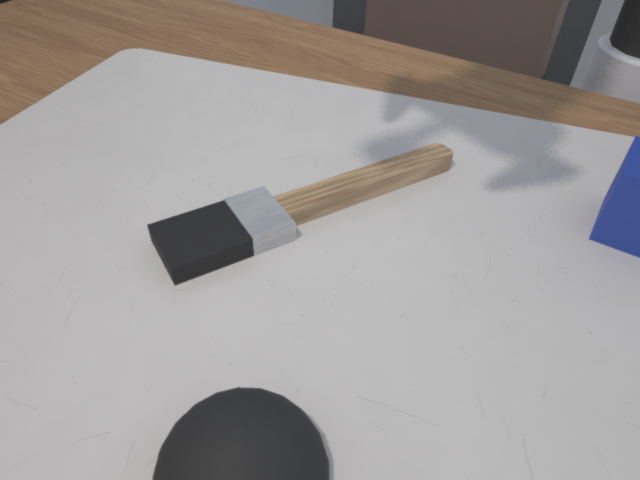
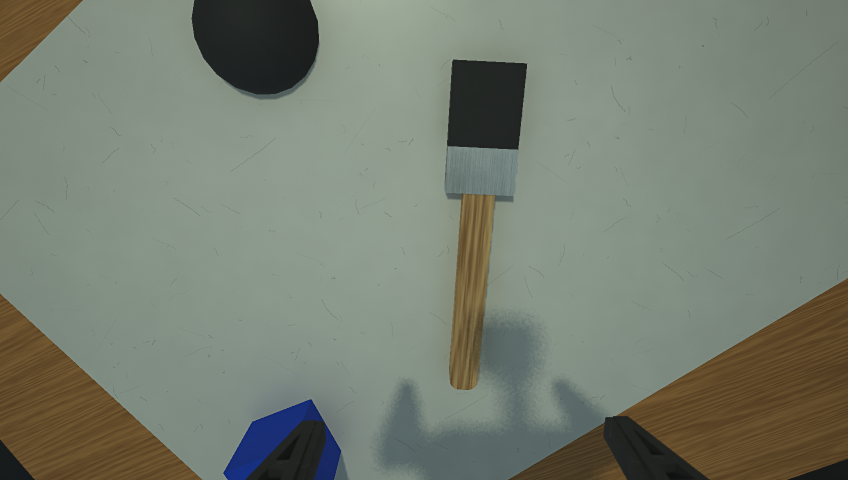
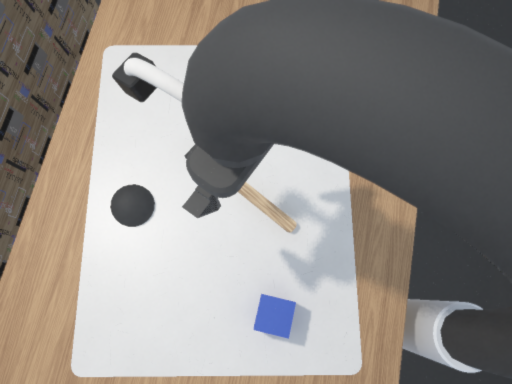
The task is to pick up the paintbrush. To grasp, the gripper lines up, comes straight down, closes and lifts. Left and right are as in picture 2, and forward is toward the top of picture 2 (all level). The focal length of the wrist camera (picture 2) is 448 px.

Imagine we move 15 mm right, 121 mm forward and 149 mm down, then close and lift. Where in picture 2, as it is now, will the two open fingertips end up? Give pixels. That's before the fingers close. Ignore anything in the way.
(397, 57) and (550, 53)

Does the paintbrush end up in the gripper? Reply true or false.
false

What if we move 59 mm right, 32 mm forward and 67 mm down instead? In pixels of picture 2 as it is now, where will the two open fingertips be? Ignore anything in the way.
(494, 259) and (691, 255)

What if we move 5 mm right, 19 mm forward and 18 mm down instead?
(349, 342) and (603, 338)
